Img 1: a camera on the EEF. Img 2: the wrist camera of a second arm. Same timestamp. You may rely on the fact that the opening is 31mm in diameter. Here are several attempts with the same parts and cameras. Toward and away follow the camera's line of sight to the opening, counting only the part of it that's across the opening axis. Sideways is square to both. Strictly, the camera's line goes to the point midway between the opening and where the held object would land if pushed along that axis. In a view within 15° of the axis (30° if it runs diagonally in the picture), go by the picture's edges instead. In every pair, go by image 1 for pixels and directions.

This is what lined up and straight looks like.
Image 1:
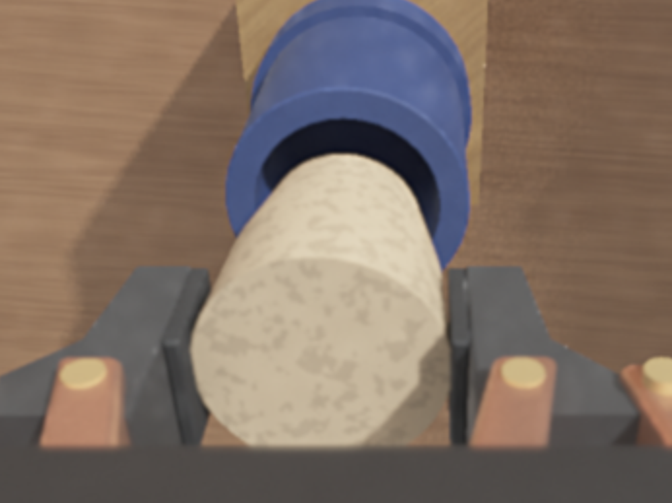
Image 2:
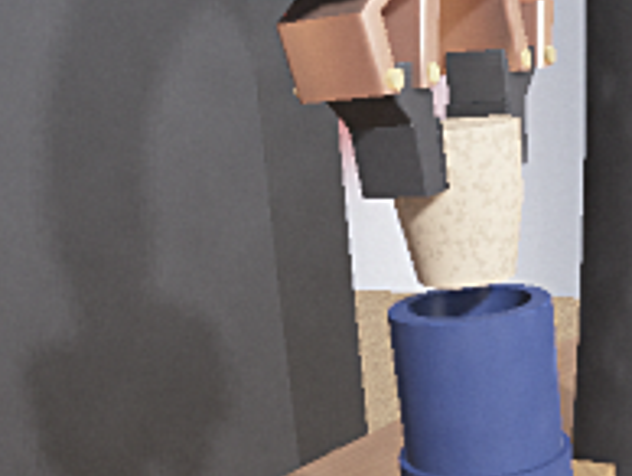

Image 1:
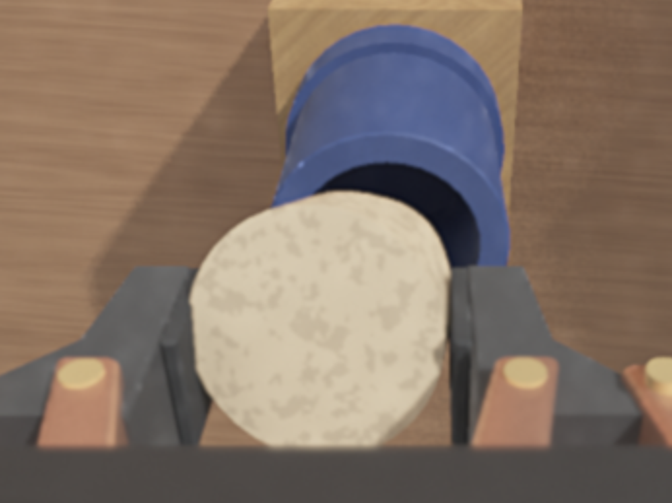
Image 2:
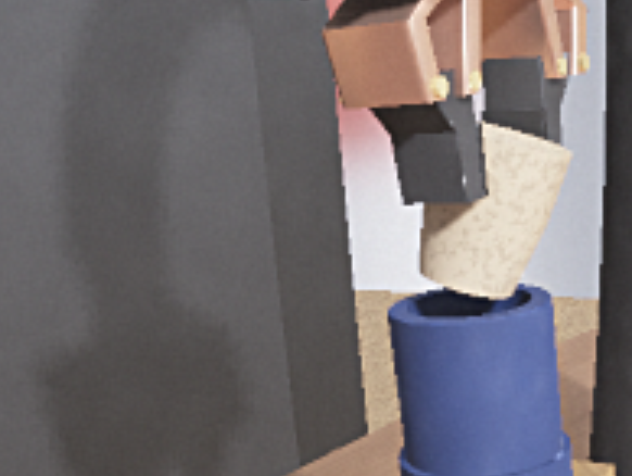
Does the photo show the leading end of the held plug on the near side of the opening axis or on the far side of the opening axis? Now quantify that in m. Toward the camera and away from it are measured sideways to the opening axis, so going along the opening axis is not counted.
far side, 0.0020 m
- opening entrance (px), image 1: (388, 247)

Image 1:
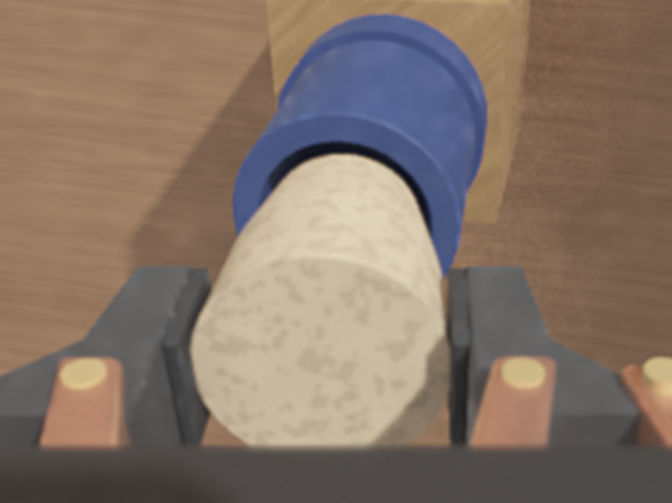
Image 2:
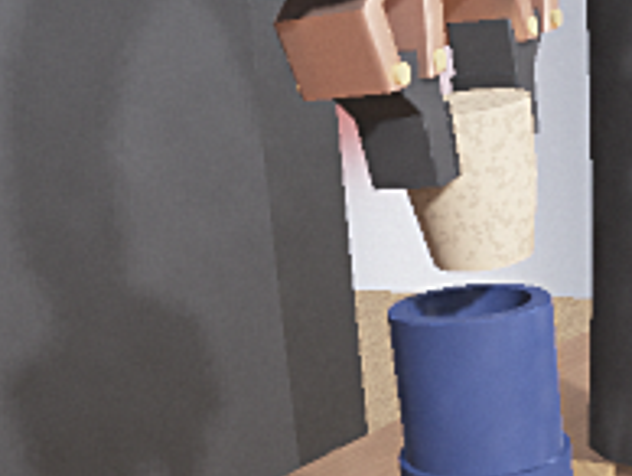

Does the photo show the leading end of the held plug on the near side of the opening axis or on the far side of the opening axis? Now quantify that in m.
near side, 0.0070 m
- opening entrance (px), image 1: (345, 223)
